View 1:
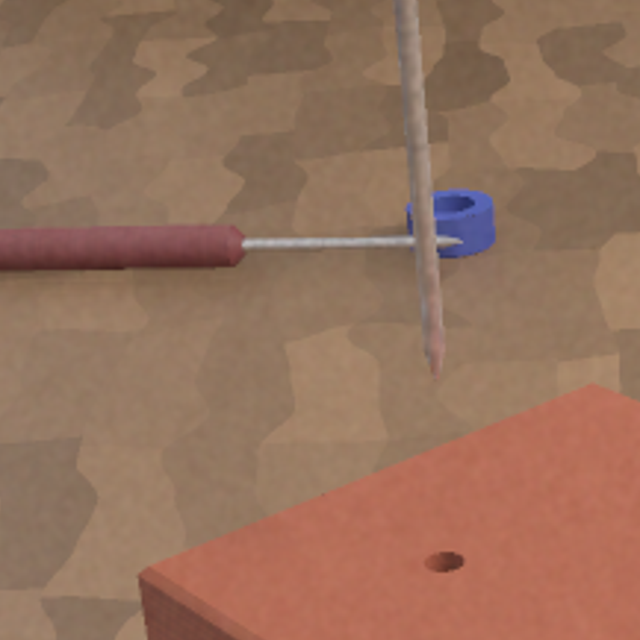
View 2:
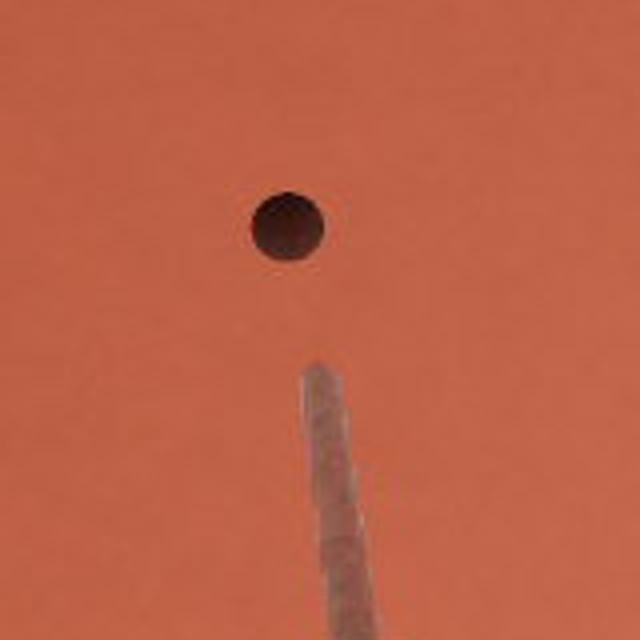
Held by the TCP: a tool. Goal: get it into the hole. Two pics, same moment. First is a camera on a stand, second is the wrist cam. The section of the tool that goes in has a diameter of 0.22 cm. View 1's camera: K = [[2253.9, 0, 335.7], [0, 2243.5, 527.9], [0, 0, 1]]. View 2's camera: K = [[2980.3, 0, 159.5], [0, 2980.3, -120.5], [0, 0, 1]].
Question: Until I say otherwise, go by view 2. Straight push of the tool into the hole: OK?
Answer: Yes. It's lined up and straight, so slide it straight in.
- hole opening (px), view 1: (444, 562)
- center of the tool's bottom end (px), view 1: (436, 380)
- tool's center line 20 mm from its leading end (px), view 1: (421, 193)
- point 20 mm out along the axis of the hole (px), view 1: (429, 391)
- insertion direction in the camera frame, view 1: [0.10, 0.88, 0.46]
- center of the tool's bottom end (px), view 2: (315, 362)
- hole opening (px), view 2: (287, 227)
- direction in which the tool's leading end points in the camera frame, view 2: [0.00, -0.20, 0.98]
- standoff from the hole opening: 21.3 mm
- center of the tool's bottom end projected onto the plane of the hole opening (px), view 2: (297, 236)
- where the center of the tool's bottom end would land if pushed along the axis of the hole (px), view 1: (451, 562)

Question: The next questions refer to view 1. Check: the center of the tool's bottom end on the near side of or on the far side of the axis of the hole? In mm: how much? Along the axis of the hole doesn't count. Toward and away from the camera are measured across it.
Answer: 0.2 mm to the near side
